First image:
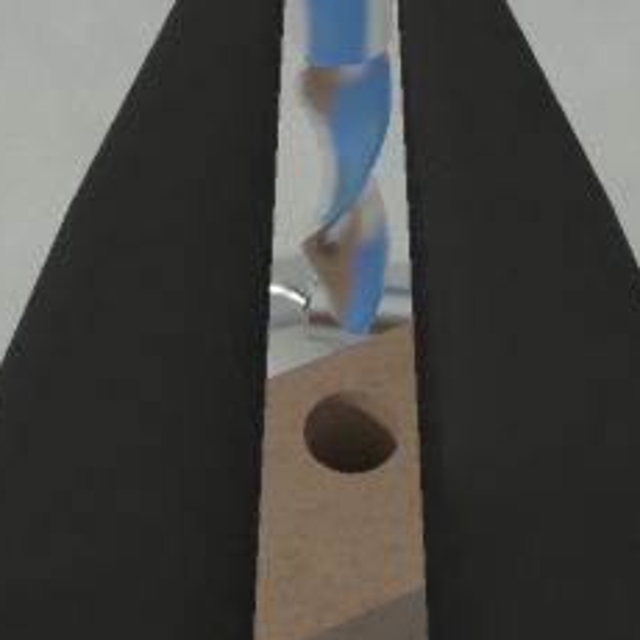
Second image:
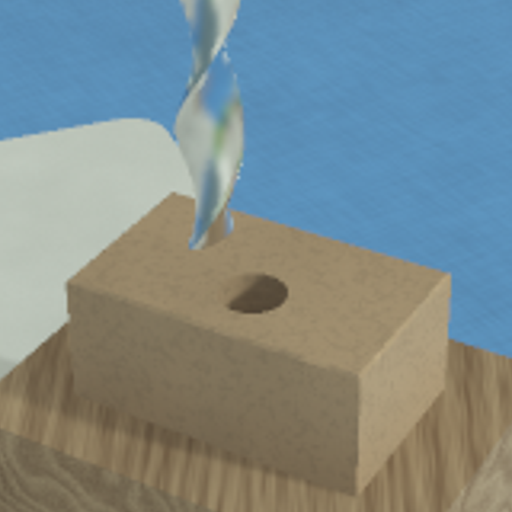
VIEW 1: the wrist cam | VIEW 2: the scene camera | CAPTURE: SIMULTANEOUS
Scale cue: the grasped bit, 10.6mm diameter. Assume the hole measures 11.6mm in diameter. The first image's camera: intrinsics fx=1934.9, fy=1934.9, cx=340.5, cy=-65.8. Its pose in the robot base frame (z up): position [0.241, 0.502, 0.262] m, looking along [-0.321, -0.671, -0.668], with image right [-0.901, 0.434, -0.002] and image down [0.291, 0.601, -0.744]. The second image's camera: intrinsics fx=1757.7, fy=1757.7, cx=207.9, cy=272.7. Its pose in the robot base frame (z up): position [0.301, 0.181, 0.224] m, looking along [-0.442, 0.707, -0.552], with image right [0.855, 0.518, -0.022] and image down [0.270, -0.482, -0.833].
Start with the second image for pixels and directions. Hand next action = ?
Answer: Shift the grasped bit 6.3 mm to the right and 5.1 mm further from the camera. Then slide it straight in.
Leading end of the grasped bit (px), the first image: (345, 301)
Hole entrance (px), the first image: (351, 431)
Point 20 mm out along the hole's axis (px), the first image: (352, 329)
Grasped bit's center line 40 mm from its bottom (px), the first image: (342, 63)
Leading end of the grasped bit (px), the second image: (211, 234)
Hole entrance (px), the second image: (252, 293)
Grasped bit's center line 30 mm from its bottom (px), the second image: (208, 59)
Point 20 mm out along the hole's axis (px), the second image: (251, 186)
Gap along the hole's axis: 14.6 mm
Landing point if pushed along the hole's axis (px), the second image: (213, 311)
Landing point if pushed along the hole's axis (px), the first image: (345, 374)

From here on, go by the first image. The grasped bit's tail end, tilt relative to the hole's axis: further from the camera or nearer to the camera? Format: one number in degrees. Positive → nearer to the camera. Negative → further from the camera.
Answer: 0
